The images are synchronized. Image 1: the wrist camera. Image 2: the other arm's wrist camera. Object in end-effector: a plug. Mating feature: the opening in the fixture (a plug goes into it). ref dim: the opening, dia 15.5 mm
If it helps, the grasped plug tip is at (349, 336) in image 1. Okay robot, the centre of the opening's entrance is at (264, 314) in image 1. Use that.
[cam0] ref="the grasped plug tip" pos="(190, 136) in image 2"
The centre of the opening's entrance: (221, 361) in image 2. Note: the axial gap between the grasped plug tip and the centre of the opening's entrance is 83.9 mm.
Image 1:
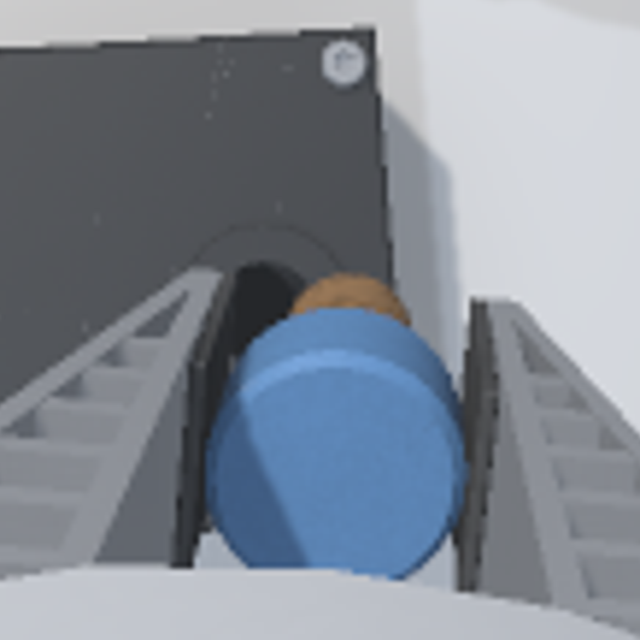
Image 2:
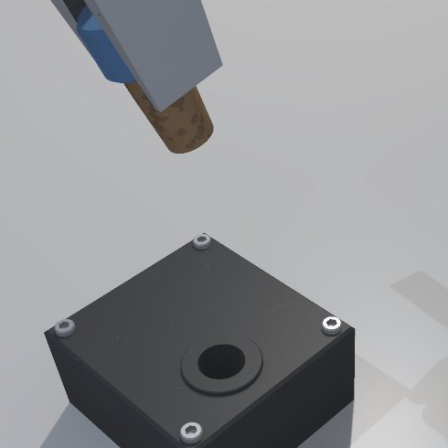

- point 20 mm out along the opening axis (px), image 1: (274, 318)
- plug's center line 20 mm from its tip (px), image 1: (342, 407)
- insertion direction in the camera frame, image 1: [-0.18, 0.08, 0.98]
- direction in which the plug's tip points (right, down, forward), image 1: [-0.03, -0.19, 0.98]
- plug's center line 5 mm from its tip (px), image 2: (181, 120)
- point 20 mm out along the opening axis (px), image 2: (214, 316)
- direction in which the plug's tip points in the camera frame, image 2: [0.34, 0.60, 0.73]
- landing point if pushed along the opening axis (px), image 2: (225, 366)
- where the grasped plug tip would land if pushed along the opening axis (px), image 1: (282, 316)
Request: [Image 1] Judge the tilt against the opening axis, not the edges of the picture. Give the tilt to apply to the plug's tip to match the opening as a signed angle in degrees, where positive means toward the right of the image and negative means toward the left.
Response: -8°
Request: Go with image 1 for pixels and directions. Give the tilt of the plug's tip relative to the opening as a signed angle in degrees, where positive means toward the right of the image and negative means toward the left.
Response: +8°
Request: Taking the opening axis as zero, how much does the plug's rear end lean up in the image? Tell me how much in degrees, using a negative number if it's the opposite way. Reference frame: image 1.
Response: -16
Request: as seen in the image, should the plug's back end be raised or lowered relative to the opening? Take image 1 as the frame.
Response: it should be raised.
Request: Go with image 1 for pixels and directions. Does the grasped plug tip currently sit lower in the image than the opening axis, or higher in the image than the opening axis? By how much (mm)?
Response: 0 mm
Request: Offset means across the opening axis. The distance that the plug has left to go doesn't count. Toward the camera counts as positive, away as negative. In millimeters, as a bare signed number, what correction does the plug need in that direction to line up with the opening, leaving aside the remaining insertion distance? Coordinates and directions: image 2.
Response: -2
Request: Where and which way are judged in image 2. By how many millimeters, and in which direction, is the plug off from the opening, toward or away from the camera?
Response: 2 mm toward the camera
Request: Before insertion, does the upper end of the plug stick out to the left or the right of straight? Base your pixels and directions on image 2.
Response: left
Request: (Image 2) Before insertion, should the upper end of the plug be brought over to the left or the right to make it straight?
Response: right
